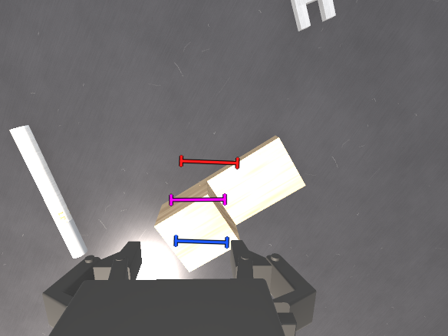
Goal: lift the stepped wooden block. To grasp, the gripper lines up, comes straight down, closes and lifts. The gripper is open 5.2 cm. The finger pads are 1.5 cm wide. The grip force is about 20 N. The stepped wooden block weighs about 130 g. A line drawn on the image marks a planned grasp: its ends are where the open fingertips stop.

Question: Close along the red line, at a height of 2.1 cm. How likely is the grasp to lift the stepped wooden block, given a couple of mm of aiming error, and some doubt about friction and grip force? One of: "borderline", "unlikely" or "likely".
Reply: unlikely
